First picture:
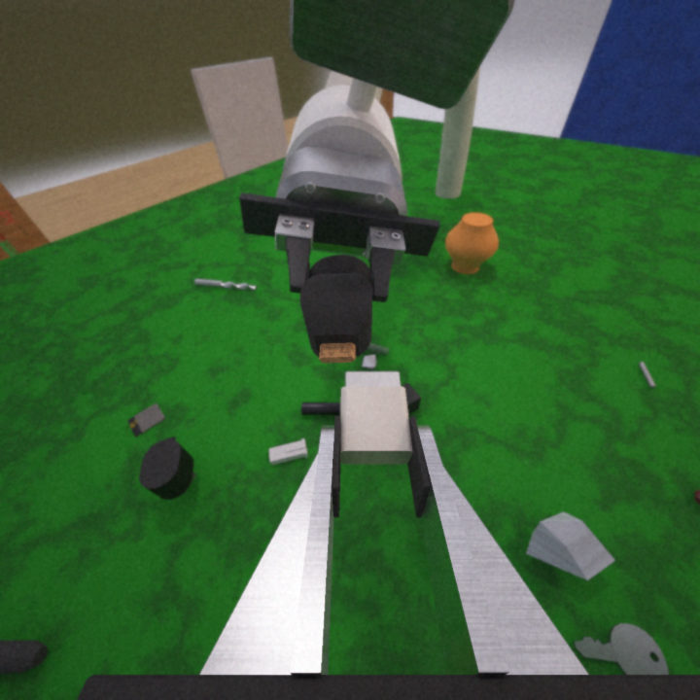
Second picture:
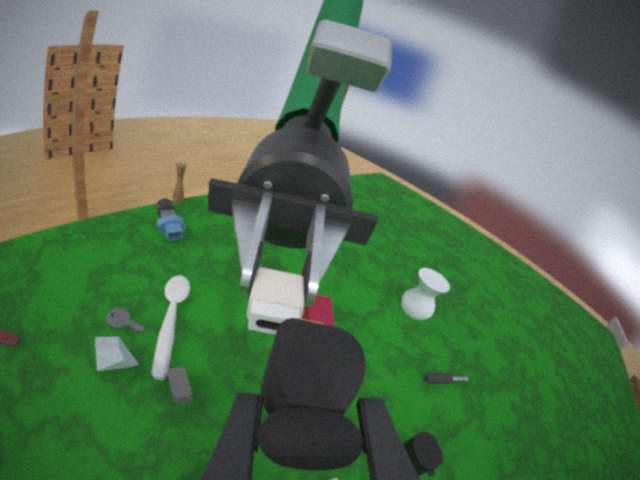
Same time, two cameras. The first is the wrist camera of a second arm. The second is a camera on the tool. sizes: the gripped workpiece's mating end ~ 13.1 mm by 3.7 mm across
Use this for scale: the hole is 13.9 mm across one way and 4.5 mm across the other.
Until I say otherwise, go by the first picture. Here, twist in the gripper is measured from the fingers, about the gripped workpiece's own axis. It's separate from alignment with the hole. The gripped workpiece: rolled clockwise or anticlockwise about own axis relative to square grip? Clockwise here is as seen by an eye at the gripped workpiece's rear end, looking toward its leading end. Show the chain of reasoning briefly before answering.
Across its leading end, its midline runs from [320, 360] to [354, 359]
Square in the fingers, that would run from [320, 358] to [353, 361]
So it's rolled about 11° clockwise
=> Clockwise

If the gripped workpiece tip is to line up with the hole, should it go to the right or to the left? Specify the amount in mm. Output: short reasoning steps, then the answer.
Leading end at [337, 359], hole at [371, 378]
Gap along the axis ≈ 3.2 mm
Pushed straight in, it lands at [336, 367]
Its miss has a component of 34.5 px to the left
Scale that way ≈ 2.74 px/mm
Offset = 34.5 / 2.74 = 12.6 mm
=> 12.6 mm right

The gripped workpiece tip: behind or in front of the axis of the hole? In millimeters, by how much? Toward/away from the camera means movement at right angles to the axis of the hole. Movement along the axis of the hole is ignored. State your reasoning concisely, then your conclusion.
The first picture: leading end at [337, 359], hole at [371, 378]
The second picture: leading end at [309, 323], hole at [273, 325]
Let g be the gap along the axis, d the offset away from the first picture's camera, and s the offset to the right in the first picture
s ≈ -12.6 mm
In the first picture it looks 7.1 mm out along the axis: 0.85 g - 0.52 d - 0.03 s = 7.1
In the second picture it looks -2.4 mm out along the axis: 0.7 g + 0.72 d - 0.06 s = -2.4
Solving: g = 3.3 mm, d = -7.6 mm
=> 7.6 mm in front
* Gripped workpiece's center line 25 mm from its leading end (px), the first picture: [338, 309]
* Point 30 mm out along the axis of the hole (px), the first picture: [368, 318]
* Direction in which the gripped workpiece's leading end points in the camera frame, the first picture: [0.00, 0.80, -0.60]
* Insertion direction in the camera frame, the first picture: [0.00, 0.80, -0.60]
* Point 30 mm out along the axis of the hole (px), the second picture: [265, 389]
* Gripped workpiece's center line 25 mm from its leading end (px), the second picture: [310, 378]
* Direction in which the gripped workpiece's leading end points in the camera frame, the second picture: [-0.04, -0.45, 0.89]
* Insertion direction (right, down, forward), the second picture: [-0.04, -0.45, 0.89]
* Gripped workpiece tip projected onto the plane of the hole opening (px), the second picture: [309, 318]

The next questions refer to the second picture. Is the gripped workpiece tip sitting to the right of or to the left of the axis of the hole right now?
Right

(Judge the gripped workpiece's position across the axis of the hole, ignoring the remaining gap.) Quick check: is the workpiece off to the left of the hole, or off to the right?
It's off to the right.
